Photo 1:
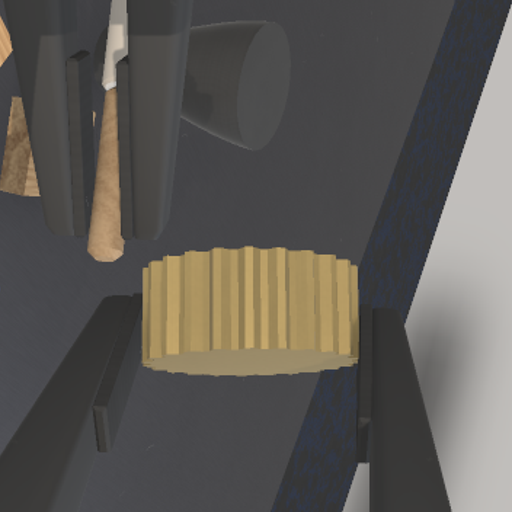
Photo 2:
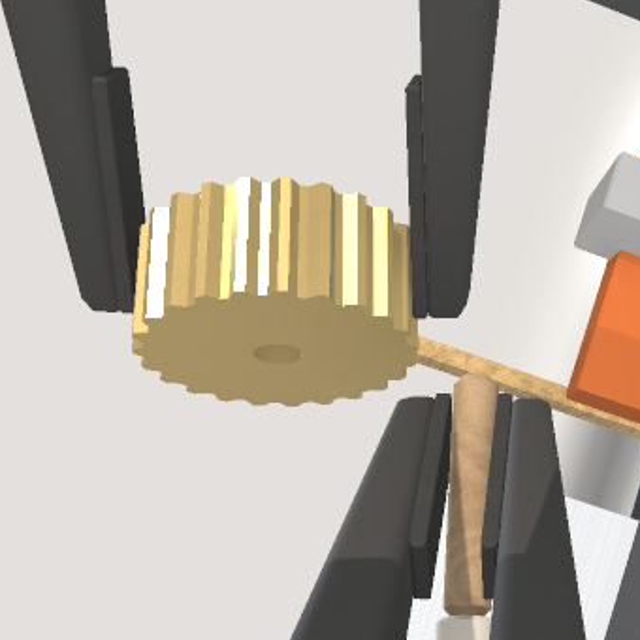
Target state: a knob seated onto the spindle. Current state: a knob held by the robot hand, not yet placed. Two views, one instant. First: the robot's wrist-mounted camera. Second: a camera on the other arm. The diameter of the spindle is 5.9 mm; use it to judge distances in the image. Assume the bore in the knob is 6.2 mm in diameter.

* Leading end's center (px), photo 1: [251, 272]
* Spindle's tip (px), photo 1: [104, 259]
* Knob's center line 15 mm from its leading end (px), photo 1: [252, 360]
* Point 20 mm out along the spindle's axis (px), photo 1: [91, 375]
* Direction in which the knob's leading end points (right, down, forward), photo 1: [-0.03, -0.98, 0.20]
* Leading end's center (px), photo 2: [278, 354]
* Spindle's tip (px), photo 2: [476, 377]
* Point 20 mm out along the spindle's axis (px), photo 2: [482, 239]
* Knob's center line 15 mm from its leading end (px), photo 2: [281, 251]
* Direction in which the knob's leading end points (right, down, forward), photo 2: [0.07, 0.92, -0.38]
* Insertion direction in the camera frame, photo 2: [-0.01, 0.95, -0.32]
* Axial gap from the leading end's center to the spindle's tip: 1.8 mm
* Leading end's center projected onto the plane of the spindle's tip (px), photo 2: [277, 367]
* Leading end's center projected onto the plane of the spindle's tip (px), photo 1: [252, 262]
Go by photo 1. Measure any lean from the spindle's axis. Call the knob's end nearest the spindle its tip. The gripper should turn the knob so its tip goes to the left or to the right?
So the tip goes to the right.
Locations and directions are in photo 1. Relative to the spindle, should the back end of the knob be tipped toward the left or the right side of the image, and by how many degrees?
Toward the left side, 5 degrees
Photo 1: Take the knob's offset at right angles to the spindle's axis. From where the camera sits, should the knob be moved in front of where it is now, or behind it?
behind
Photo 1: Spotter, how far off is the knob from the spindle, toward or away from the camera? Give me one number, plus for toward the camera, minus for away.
+6.7 mm
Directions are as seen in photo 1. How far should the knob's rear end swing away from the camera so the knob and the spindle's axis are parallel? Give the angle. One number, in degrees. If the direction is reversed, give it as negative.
-3
